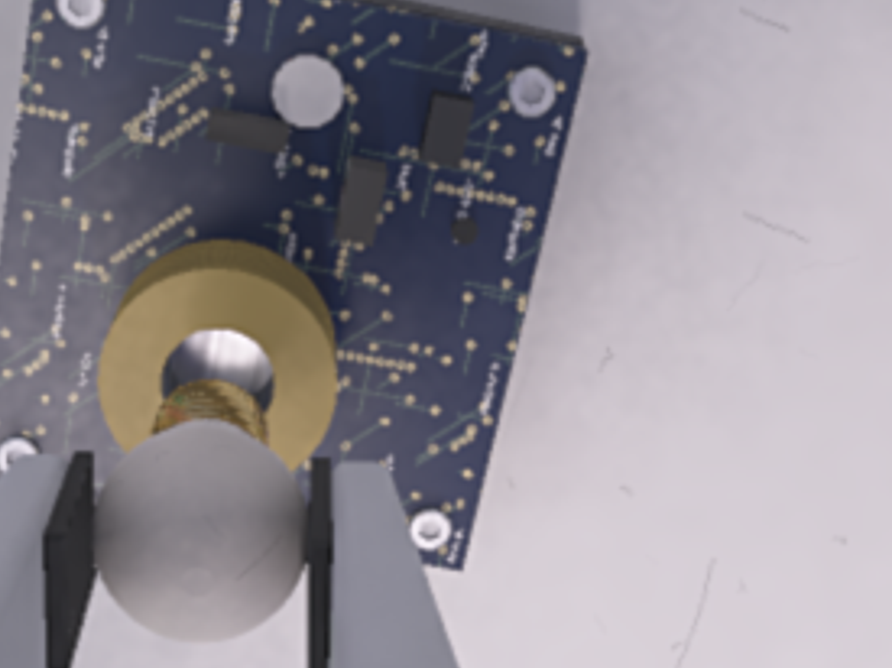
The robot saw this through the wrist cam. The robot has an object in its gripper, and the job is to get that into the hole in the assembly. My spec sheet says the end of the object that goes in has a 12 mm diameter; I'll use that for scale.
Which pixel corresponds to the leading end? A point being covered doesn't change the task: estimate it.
(210, 431)

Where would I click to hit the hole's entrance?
(217, 384)

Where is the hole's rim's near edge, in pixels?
(226, 330)

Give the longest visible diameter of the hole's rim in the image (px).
115 px

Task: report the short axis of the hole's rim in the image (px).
107 px

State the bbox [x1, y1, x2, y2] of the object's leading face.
[153, 378, 266, 483]

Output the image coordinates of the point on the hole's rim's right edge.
(274, 394)

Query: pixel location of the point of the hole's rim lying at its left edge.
(160, 375)

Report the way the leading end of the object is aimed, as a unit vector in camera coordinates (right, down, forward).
[-0.04, -0.36, 0.93]

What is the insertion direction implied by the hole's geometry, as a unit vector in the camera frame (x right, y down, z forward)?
[-0.02, -0.35, 0.94]

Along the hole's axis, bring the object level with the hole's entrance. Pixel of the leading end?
(219, 378)

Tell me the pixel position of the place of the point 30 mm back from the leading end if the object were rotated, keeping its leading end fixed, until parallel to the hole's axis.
(190, 555)

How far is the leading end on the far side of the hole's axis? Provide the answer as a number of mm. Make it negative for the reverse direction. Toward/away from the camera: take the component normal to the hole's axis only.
-0.8

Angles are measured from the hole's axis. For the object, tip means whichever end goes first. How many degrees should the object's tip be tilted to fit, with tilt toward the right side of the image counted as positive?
2°

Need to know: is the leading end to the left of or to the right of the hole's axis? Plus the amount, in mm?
0.0 mm

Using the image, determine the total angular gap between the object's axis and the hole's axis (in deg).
2 degrees
